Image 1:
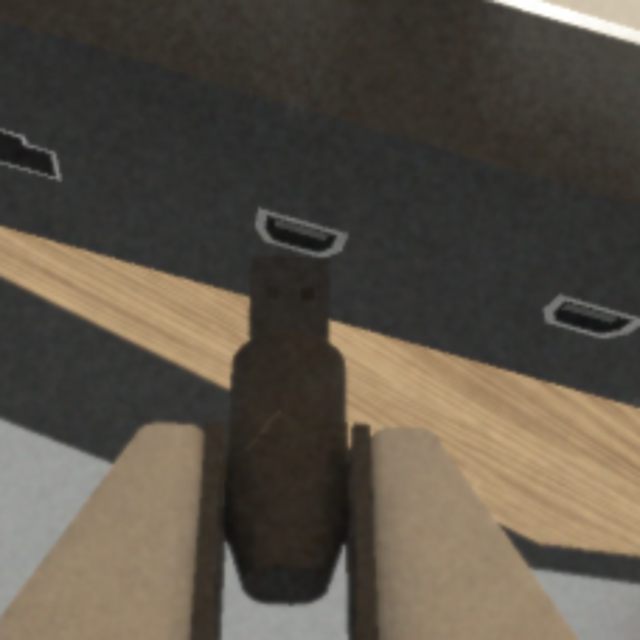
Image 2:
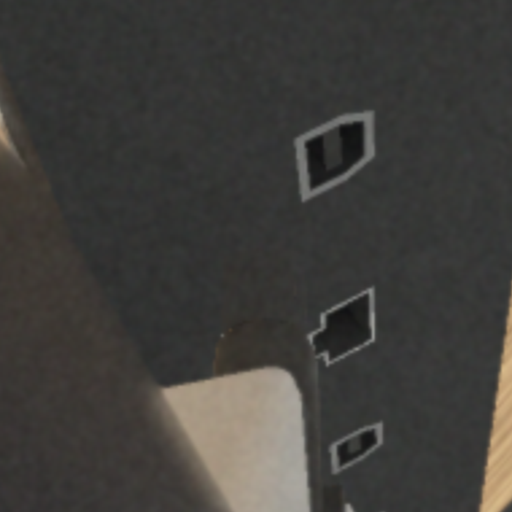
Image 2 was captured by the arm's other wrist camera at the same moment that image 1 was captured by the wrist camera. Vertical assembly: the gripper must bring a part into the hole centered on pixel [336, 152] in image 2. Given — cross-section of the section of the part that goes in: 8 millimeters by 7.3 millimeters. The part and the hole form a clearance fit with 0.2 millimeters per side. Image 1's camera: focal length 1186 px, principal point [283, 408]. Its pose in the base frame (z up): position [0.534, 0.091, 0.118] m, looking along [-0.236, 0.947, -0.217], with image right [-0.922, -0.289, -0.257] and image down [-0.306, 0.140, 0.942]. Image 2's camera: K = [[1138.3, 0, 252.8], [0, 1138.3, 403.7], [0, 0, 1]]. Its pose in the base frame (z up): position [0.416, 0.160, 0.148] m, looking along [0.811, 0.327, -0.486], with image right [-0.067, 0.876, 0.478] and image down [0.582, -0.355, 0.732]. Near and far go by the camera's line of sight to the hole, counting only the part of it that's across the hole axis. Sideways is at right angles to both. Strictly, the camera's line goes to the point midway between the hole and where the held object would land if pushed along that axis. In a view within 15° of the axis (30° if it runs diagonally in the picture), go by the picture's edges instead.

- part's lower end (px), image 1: [289, 280]
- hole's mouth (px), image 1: [299, 235]
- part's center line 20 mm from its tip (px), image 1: [287, 427]
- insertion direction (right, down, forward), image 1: [0.26, -0.94, 0.22]
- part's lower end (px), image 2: [267, 272]
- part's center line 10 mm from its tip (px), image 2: [267, 340]
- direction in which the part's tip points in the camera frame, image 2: [0.01, -0.77, 0.64]
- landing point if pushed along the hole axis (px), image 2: [221, 208]
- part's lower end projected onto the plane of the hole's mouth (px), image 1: [315, 188]

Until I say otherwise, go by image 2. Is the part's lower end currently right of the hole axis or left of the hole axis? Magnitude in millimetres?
left, 14.2 mm

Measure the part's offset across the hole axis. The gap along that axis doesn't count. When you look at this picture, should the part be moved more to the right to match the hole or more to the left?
right

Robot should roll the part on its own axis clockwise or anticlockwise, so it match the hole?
clockwise

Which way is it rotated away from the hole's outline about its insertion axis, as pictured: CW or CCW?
CCW

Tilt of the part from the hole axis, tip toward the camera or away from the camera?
away

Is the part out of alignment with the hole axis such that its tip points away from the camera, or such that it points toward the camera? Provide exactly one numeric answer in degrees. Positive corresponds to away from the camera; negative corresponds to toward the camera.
20

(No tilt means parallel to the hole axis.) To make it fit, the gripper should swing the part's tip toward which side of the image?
Left

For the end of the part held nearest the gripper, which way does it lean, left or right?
left

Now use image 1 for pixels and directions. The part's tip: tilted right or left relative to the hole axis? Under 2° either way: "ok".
left
